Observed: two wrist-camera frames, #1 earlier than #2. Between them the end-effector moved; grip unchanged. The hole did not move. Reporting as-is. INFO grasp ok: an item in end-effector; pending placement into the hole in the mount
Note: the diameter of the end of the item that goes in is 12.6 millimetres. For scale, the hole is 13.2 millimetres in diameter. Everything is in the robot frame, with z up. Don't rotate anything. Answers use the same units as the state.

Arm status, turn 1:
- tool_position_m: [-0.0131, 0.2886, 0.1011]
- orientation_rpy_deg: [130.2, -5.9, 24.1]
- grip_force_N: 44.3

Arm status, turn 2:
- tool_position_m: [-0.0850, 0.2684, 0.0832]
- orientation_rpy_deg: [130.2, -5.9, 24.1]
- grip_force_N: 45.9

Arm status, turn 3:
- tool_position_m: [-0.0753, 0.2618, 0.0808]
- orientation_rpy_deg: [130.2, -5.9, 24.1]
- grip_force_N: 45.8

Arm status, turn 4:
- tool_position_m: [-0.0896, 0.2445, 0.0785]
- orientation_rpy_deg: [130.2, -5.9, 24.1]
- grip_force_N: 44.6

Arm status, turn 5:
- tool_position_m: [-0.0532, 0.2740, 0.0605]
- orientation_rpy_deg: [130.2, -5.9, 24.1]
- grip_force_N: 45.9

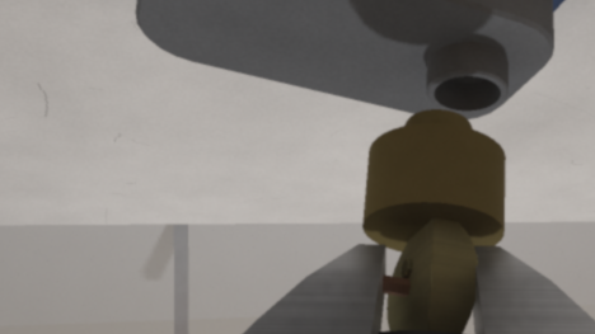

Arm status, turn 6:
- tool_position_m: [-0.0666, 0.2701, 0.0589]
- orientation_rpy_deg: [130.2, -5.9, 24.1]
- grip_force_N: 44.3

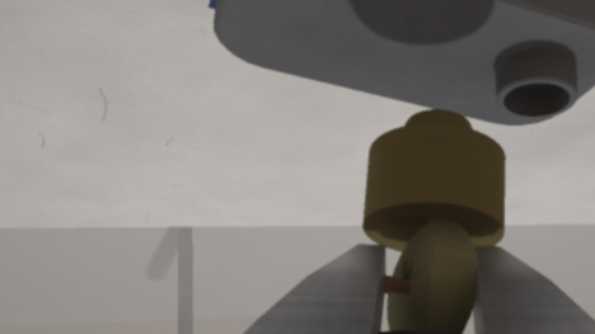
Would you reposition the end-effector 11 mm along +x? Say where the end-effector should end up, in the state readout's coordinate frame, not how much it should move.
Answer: [-0.0556, 0.2701, 0.0589]
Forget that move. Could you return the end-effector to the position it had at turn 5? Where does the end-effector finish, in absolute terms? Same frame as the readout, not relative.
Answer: [-0.0532, 0.2740, 0.0605]
